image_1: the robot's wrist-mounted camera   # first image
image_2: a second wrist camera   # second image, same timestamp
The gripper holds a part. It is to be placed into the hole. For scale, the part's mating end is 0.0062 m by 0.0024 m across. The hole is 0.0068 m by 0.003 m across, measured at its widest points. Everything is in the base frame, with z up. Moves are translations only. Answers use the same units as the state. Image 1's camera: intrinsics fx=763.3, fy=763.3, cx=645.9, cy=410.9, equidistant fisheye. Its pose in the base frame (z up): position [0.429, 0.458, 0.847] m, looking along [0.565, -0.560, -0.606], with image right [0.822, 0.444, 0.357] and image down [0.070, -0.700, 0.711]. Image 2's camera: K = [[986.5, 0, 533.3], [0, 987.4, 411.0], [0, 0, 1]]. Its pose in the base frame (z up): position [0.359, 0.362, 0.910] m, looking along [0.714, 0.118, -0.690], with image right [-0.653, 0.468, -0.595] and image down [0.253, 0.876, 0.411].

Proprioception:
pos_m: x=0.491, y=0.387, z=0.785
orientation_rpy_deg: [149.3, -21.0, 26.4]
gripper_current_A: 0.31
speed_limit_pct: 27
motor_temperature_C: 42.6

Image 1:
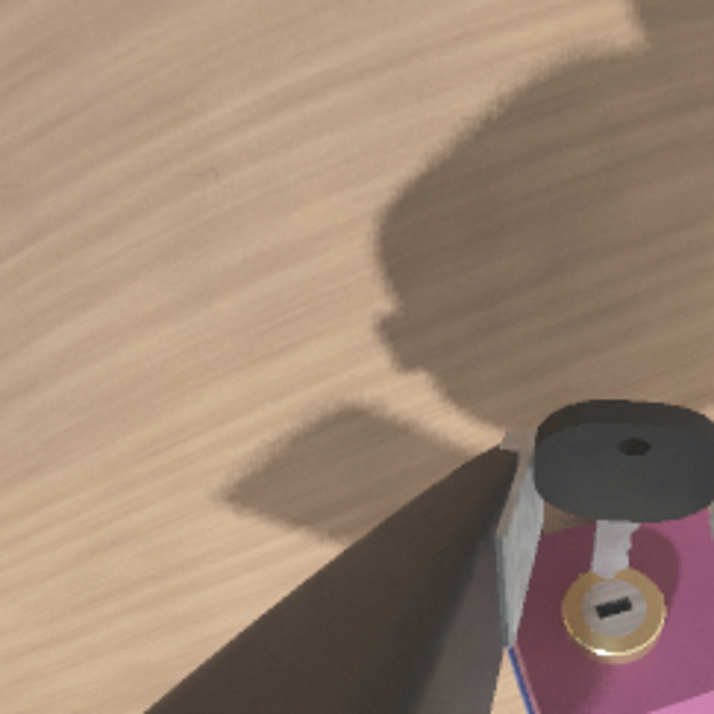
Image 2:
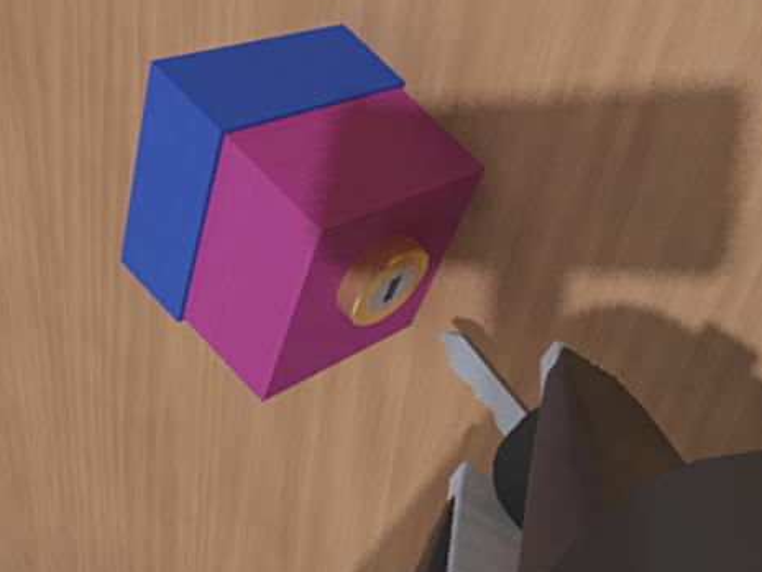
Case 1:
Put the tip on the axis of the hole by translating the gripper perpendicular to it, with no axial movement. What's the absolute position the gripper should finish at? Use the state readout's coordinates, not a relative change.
x=0.492, y=0.388, z=0.785
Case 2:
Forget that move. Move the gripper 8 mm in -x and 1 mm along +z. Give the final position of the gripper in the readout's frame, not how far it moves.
x=0.483, y=0.387, z=0.786
